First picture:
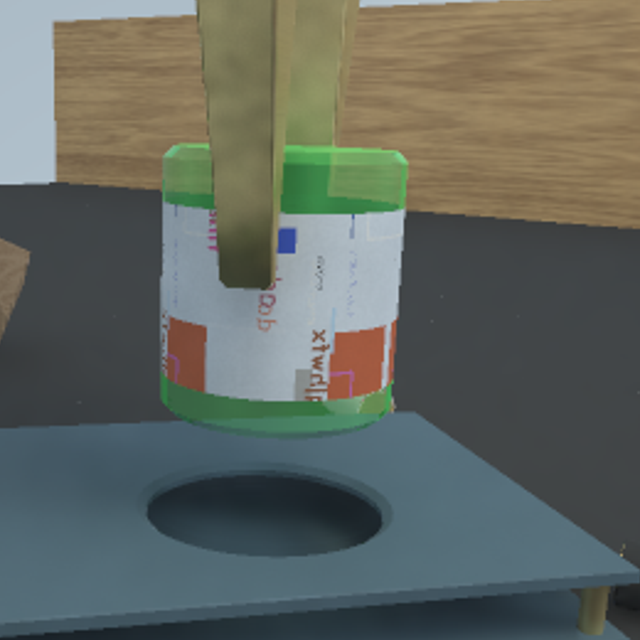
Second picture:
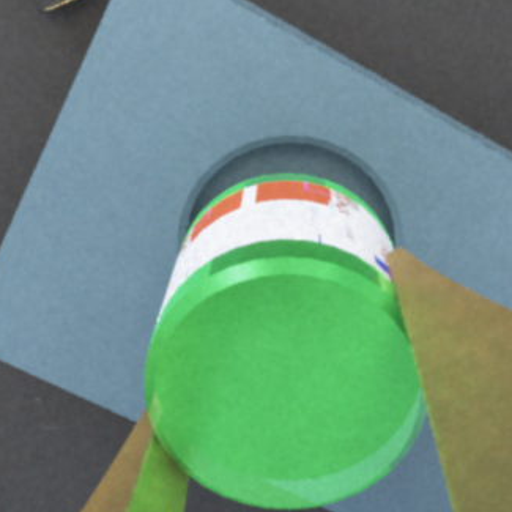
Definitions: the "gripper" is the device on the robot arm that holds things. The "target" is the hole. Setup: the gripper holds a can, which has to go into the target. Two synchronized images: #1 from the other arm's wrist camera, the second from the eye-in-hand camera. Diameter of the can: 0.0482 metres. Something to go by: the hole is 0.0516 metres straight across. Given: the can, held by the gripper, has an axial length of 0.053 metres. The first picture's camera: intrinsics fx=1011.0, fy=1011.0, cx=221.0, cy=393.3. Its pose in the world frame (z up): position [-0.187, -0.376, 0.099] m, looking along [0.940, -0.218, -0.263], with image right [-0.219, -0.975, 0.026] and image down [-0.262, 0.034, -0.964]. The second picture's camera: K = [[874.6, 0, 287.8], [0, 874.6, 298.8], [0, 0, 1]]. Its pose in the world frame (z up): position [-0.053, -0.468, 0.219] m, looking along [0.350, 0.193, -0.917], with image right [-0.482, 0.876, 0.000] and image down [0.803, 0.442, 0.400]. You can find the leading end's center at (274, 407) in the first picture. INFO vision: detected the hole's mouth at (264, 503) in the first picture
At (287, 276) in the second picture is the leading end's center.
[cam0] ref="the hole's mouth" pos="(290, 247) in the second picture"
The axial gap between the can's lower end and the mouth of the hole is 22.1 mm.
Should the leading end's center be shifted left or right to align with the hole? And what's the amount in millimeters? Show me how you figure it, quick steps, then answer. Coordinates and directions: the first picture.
Leading end at (274, 407), hole at (264, 503)
Gap along the axis ≈ 22.1 mm
Pushed straight in, it lands at (270, 504)
Its miss has a component of 6.7 px right
Scale that way ≈ 4.6 px/mm
Offset = 6.7 / 4.6 = 1.5 mm
=> left, 1.5 mm

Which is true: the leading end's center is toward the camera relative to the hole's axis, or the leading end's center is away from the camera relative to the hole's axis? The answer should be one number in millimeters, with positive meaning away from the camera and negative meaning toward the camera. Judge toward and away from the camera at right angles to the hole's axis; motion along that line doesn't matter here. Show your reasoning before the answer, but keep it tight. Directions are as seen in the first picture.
The first picture: leading end at (274, 407), hole at (264, 503)
The second picture: leading end at (287, 276), hole at (290, 247)
Let g be the gap along the axis, d the offset away from the first picture's camera, and s the offset to the right in the first picture
s ≈ 1.5 mm
In the first picture it looks 20.4 mm out along the axis: 0.93 g + 0.36 d = 20.4
In the second picture it looks -0.7 mm across the axis (right is positive): -0.71 d - 0.7 s = -0.7
Solving: g = 22.1 mm, d = -0.5 mm
=> -0.5

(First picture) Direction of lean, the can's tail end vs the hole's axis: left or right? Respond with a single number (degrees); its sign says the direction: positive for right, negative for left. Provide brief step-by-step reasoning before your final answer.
Leading end at (274, 407)
50 mm back along its center line: (284, 165)
If it were straight, that would be at (284, 165)
The difference has a component of 0.0 px right
At about 5.04 px/mm, that's 0.0 / 5.04 = 0.0 mm
Its tail end leans asin(0.0 / 50) = 0° that way
=> 0

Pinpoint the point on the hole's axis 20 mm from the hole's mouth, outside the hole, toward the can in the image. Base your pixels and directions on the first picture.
(267, 415)

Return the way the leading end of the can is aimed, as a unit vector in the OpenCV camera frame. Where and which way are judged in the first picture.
[-0.03, 0.96, 0.26]

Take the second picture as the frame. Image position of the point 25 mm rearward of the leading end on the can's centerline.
(287, 324)

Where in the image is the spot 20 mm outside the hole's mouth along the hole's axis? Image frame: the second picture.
(290, 278)

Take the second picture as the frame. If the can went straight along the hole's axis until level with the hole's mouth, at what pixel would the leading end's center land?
(287, 242)
